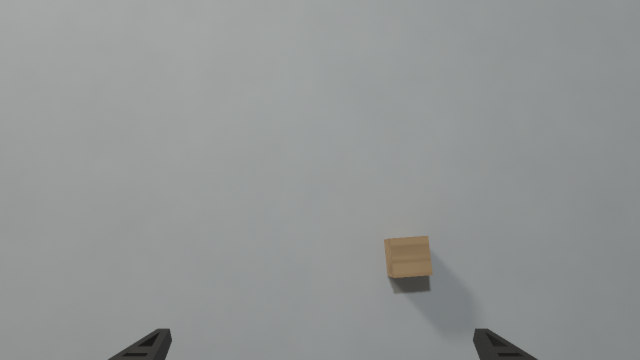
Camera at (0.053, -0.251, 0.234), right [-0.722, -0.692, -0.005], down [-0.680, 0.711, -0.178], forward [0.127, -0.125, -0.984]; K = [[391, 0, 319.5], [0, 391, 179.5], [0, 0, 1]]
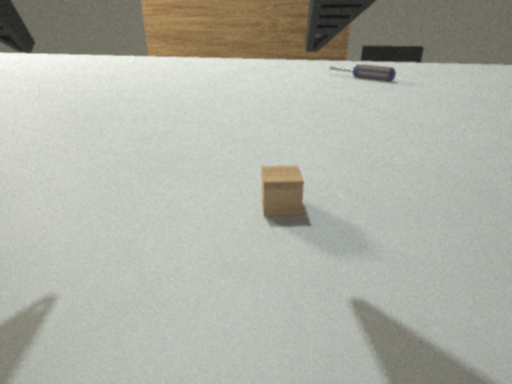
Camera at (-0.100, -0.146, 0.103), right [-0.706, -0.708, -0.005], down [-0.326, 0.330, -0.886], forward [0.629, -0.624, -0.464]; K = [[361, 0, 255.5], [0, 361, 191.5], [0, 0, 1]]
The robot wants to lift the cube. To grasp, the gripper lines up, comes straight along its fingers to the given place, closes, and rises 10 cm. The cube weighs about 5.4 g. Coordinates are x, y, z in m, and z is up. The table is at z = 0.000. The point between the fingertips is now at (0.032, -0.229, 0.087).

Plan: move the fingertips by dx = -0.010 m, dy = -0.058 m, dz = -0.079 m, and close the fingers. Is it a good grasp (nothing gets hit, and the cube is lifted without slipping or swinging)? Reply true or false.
true

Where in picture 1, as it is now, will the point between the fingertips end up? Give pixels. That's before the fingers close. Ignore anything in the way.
(404, 240)

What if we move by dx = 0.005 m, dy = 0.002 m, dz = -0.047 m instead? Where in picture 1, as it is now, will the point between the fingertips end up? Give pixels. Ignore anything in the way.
(312, 309)

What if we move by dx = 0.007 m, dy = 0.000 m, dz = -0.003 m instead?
(309, 319)

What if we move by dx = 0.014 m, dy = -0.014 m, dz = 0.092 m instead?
(318, 328)

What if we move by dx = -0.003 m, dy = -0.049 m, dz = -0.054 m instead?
(393, 244)
